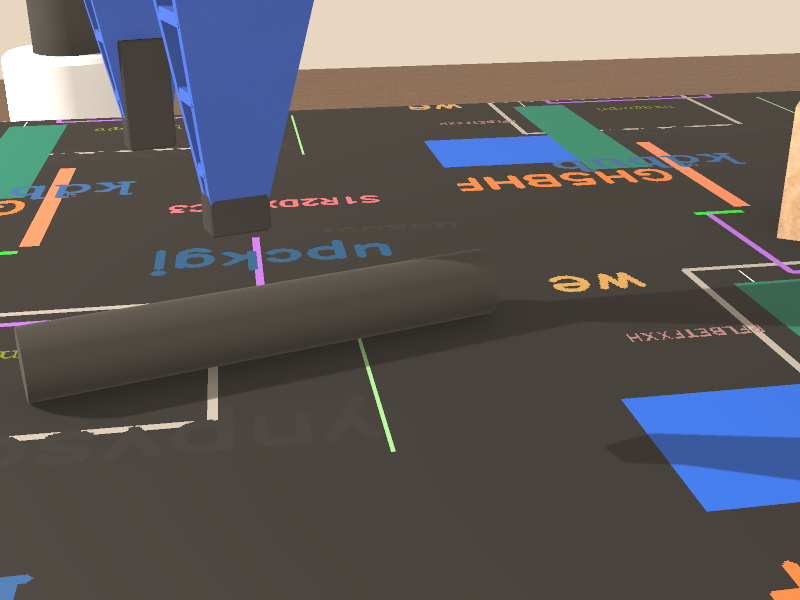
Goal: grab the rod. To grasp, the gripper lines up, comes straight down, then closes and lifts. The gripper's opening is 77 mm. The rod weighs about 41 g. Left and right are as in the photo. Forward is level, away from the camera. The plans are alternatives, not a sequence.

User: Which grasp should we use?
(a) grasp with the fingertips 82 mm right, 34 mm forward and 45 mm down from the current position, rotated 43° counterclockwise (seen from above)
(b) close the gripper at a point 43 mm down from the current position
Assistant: (b)

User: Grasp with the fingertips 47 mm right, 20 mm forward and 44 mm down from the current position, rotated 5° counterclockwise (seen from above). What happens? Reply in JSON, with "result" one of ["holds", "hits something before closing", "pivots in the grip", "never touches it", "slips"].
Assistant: {"result": "holds"}

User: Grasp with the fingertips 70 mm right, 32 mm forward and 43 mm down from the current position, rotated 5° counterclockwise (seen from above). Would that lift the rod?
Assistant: Yes.

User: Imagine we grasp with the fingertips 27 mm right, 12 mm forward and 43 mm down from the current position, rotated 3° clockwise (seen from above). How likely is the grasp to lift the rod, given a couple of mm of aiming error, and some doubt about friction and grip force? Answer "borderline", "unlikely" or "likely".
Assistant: likely

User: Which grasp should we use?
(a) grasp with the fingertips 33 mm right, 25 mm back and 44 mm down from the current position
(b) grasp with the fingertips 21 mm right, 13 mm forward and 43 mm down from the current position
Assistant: (b)
